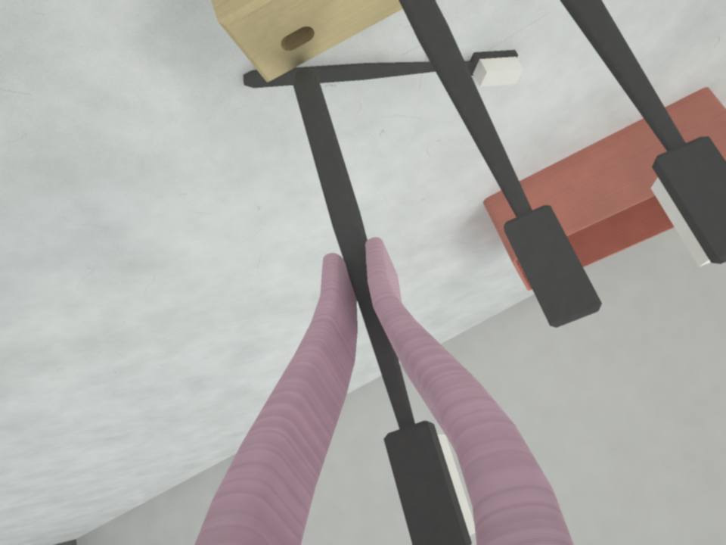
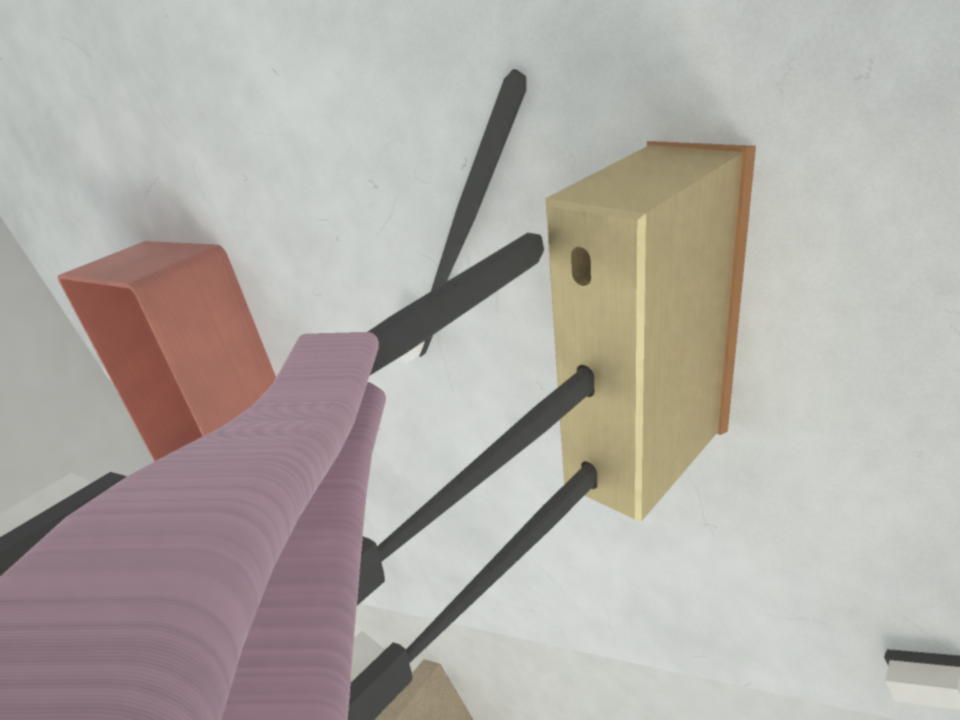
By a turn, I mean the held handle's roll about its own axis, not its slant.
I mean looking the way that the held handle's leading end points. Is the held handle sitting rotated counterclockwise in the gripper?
yes
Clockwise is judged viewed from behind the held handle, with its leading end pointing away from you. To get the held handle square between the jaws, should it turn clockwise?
yes
